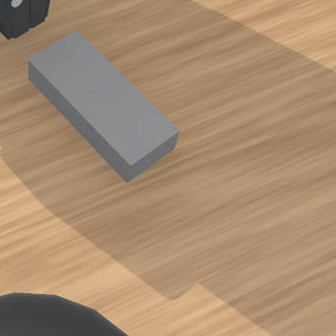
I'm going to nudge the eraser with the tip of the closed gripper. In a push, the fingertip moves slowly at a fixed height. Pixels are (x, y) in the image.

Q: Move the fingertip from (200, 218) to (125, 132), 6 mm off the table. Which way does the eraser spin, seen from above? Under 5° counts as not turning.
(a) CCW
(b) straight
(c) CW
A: b
